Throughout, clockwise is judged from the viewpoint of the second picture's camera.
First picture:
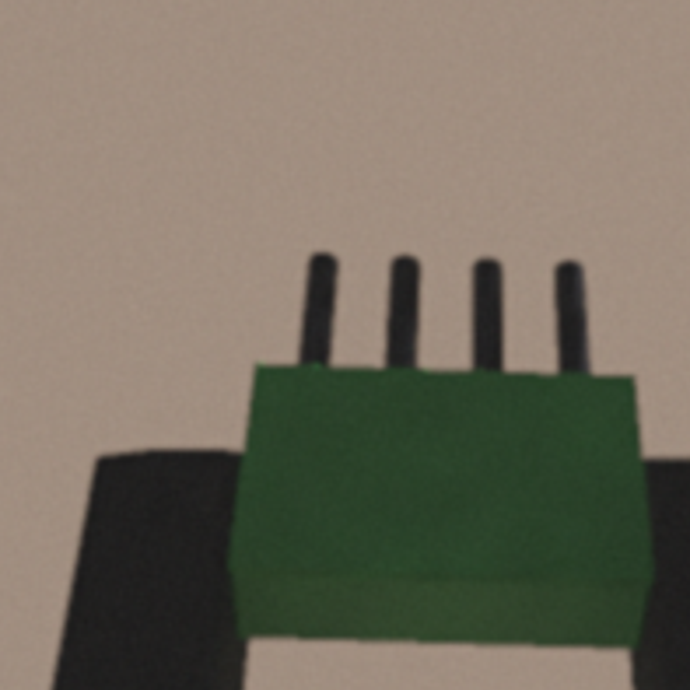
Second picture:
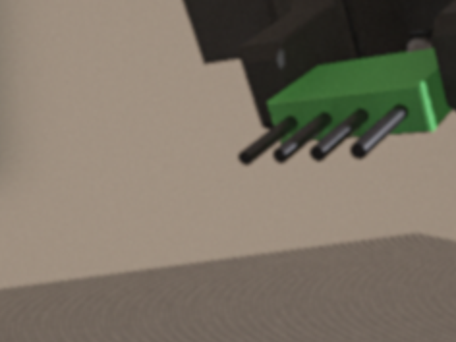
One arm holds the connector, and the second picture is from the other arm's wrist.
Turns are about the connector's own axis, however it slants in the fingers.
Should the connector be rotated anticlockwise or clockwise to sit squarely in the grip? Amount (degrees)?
1 degree clockwise
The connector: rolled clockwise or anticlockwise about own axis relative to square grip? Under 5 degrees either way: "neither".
neither
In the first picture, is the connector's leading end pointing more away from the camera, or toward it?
Away
